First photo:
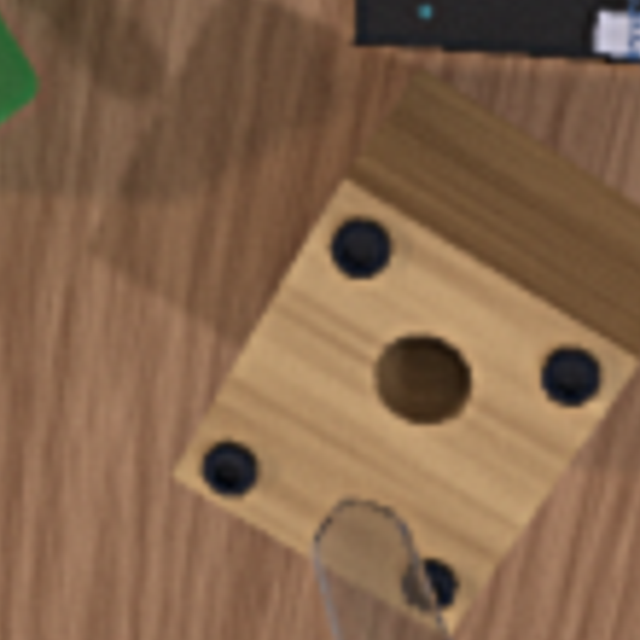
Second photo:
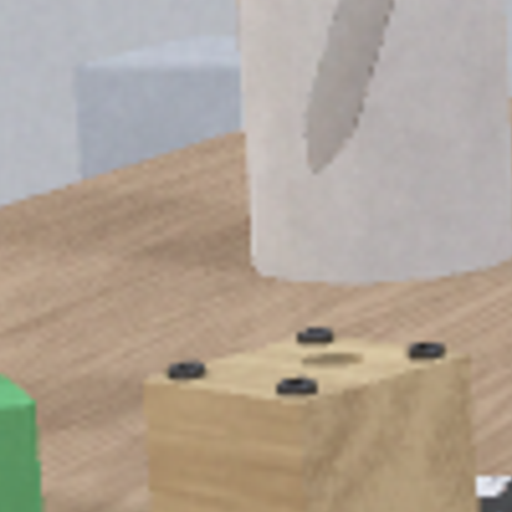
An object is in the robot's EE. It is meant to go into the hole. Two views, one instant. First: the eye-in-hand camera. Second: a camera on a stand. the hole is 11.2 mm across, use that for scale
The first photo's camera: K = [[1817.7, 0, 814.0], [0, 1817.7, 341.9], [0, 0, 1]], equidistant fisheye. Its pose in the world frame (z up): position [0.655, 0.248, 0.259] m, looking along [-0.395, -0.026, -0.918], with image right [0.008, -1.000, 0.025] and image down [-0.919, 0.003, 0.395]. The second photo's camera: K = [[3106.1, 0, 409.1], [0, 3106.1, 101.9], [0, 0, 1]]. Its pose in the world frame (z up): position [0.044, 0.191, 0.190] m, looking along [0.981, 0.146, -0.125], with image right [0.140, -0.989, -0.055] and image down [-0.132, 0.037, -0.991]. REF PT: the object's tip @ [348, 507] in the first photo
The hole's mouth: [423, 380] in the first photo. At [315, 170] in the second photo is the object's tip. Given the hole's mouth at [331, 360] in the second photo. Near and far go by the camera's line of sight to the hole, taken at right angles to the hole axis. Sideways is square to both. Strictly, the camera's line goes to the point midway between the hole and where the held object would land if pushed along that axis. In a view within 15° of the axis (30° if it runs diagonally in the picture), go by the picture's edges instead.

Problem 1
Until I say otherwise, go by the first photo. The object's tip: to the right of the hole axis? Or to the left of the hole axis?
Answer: Left
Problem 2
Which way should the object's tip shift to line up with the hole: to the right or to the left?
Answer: Right
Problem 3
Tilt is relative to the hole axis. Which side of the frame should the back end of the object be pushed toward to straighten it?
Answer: Left
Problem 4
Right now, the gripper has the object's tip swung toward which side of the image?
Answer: Left
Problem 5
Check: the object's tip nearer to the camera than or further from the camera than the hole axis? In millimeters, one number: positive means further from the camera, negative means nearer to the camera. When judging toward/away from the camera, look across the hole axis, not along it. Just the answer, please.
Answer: -1.5
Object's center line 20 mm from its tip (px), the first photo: [383, 614]
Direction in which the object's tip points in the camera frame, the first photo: [-0.37, -0.37, 0.85]
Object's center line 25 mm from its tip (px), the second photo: [355, 35]
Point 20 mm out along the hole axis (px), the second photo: [324, 248]
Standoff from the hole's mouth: 33.5 mm
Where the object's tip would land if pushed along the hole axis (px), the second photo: [326, 357]
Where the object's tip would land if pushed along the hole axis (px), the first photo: [410, 362]
